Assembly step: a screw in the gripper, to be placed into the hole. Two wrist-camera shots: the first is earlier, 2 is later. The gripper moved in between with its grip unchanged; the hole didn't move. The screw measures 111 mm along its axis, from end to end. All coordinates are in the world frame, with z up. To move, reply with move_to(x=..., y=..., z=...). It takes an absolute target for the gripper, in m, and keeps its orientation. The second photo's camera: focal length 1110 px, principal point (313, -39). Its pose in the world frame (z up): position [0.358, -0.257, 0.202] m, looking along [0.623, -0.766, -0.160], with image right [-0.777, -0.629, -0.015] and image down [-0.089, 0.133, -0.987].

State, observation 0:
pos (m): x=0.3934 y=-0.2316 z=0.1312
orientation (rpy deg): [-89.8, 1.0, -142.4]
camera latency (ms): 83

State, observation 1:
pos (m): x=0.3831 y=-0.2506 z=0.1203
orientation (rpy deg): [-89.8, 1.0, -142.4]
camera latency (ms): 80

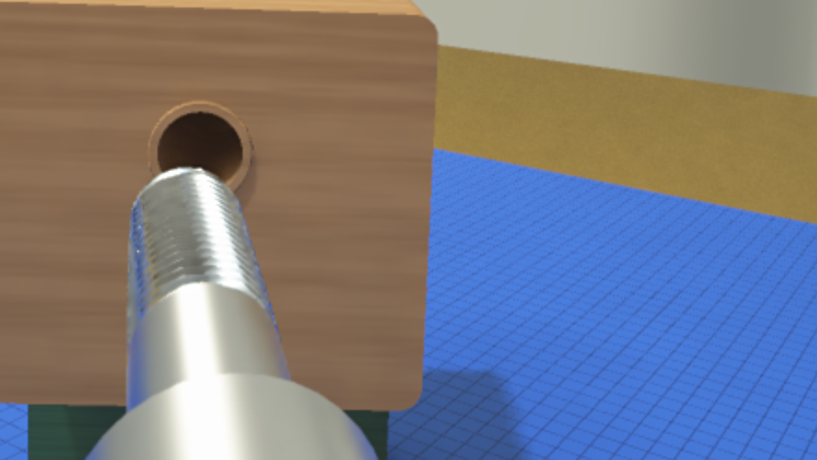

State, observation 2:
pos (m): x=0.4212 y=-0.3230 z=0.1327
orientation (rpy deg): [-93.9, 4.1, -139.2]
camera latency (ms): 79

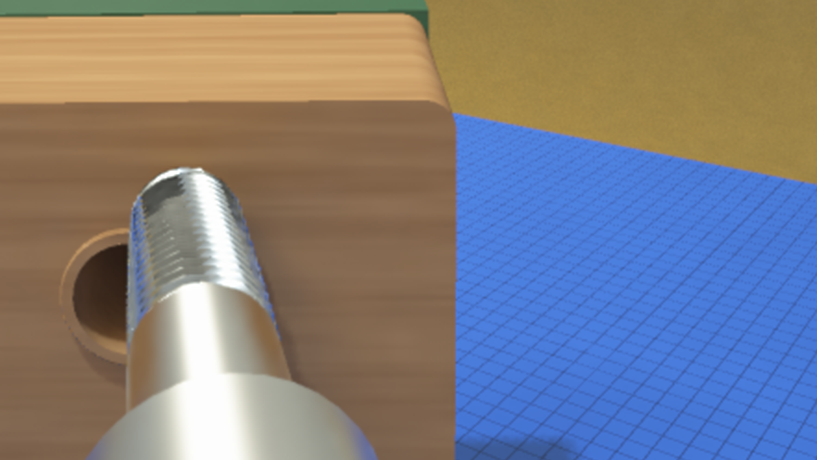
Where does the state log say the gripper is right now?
x=0.4212 y=-0.3230 z=0.1327
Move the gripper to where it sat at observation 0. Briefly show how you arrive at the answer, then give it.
Now at x=0.4212 y=-0.3230 z=0.1327
Move by x=-0.0278 y=0.0914 z=-0.0015
x: 0.4212 - 0.0278 = 0.3934
y: -0.3230 + 0.0914 = -0.2316
z: 0.1327 - 0.0015 = 0.1312
So: move_to(x=0.3934, y=-0.2316, z=0.1312)
